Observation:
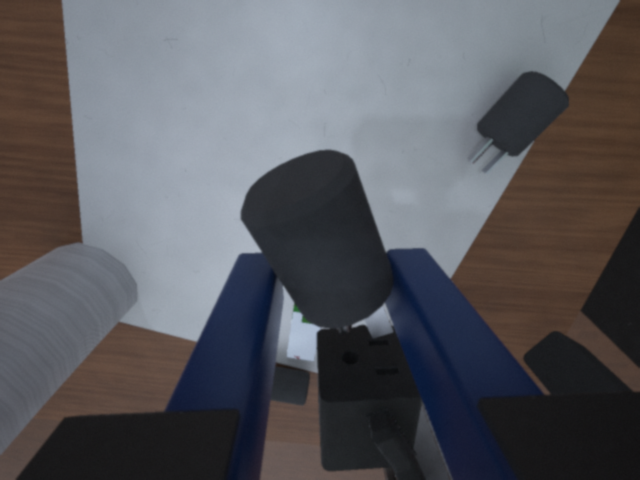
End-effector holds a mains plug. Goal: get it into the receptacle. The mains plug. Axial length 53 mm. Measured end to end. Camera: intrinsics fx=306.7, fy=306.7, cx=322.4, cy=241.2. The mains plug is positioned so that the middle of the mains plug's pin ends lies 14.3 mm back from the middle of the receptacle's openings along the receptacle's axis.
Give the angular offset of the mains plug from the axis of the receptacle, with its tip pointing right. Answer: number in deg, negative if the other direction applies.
+19
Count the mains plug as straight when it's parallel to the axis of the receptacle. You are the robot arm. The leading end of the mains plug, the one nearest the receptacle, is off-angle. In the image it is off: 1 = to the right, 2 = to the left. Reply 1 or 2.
1
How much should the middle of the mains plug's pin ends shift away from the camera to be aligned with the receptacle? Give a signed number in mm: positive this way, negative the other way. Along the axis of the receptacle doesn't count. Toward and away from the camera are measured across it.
+1
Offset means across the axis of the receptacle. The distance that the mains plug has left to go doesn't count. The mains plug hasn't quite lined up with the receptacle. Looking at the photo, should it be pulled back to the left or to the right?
It should be pulled back to the right.
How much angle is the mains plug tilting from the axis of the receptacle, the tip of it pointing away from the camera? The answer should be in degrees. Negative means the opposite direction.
+14
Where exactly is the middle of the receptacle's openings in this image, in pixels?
(367, 356)
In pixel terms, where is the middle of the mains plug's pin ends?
(362, 322)
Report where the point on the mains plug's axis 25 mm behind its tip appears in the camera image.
(335, 265)
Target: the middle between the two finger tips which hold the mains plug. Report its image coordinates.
(333, 274)
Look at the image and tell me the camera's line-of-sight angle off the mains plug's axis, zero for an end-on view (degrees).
41 degrees
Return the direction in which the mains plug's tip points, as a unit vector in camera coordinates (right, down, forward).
[0.37, 0.76, 0.53]
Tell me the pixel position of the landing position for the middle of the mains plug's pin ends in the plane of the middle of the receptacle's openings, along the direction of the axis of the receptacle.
(360, 356)
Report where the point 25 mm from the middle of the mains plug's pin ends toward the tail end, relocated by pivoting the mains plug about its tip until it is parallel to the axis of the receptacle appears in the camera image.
(366, 252)
